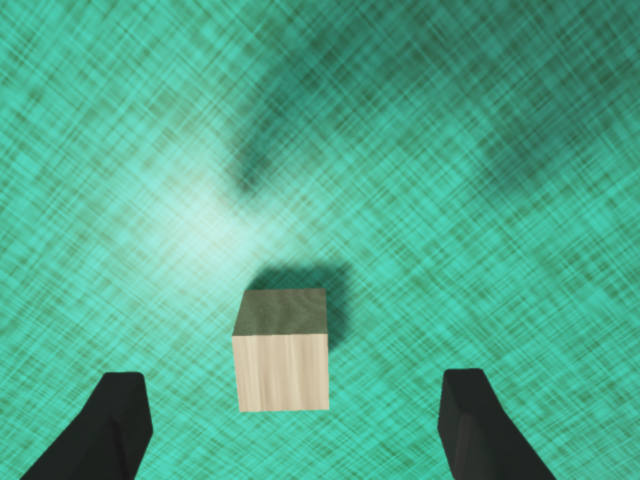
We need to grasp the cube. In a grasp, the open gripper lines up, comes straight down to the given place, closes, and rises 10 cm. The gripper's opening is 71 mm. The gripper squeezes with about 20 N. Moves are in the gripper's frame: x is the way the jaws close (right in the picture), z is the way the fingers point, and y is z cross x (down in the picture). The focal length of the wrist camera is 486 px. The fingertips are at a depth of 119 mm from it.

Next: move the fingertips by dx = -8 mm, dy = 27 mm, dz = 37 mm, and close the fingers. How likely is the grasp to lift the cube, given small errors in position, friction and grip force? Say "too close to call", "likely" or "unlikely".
unlikely

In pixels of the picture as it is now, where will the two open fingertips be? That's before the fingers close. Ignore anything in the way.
[171, 391] and [381, 388]

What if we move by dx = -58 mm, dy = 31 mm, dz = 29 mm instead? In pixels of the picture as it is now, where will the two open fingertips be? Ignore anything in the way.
[11, 418] and [231, 415]

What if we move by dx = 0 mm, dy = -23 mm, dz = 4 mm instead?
[141, 312] and [444, 309]

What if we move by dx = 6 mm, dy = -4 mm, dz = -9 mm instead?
[160, 415] and [475, 411]

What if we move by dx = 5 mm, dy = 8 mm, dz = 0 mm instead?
[175, 429] and [457, 426]
